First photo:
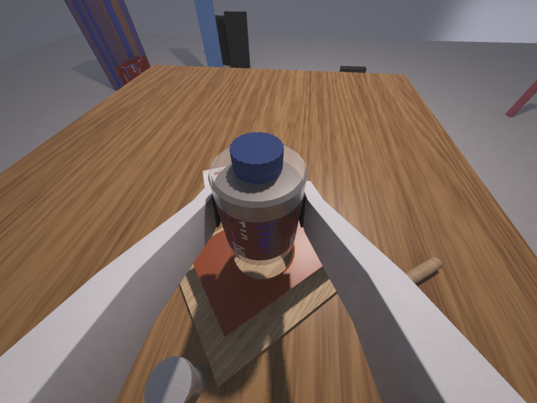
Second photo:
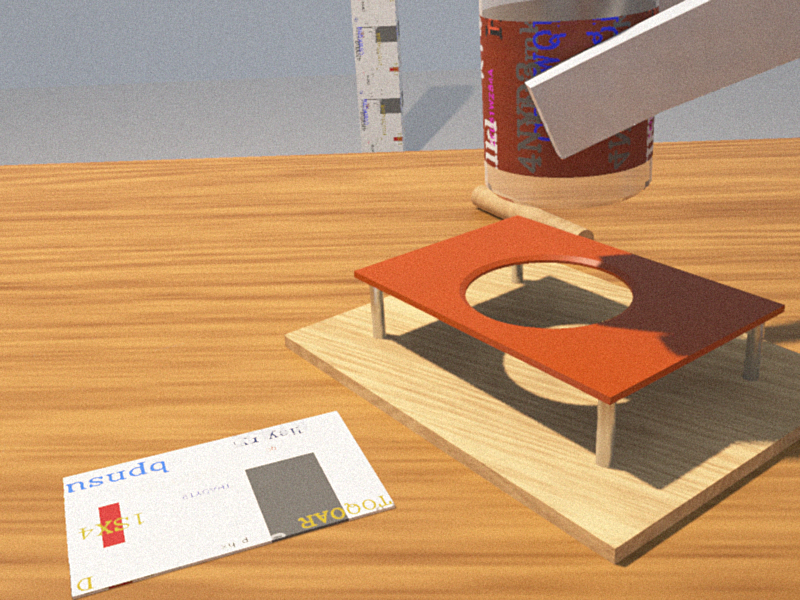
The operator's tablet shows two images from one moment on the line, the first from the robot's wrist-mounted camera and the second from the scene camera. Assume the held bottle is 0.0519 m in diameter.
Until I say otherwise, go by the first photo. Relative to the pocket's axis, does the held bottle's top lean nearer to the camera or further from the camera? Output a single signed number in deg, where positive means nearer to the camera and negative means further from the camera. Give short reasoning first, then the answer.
Bottom at [261, 234]
50 mm back along its center line: [258, 189]
If it were straight, that would be at [257, 190]
The difference has a component of 0.9 px further from the camera
At about 1.26 px/mm, that's 0.9 / 1.26 = 0.7 mm
Its top leans asin(0.7 / 50) = 1° that way, so its bottom points nearer to the camera
So: -1

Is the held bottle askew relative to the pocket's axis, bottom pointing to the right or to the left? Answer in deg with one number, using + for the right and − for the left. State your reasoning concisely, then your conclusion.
Bottom at [261, 234]
50 mm back along its center line: [258, 189]
If it were straight, that would be at [257, 190]
The difference has a component of 1.1 px to the right
At about 1.71 px/mm, that's 1.1 / 1.71 = 0.6 mm
Its top leans asin(0.6 / 50) = 1° that way, so its bottom points to the left
So: -1

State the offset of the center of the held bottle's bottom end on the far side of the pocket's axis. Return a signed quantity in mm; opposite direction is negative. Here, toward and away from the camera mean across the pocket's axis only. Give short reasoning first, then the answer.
The first photo: bottom at [261, 234], pocket at [262, 248]
The second photo: bottom at [567, 184], pocket at [547, 288]
Let g be the gap along the axis, d the offset away from the first photo's camera, and s the offset to the right in the first photo
s ≈ -0.4 mm
In the first photo it looks 10.7 mm out along the axis: 0.44 g + 0.9 d = 10.7
In the second photo it looks 33.1 mm out along the axis: 0.91 g - 0.13 d + 0.39 s = 33.1
Solving: g = 35.7 mm, d = -5.6 mm
So: -5.6
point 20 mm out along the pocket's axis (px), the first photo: [262, 237]
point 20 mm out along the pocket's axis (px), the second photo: [548, 232]
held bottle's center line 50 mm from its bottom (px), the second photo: [567, 22]
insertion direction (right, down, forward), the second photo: [0.06, 0.91, 0.41]
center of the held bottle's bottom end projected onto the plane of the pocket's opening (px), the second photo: [564, 286]
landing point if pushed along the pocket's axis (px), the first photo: [262, 254]

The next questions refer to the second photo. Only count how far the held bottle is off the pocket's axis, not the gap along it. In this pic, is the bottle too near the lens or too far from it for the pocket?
Too far
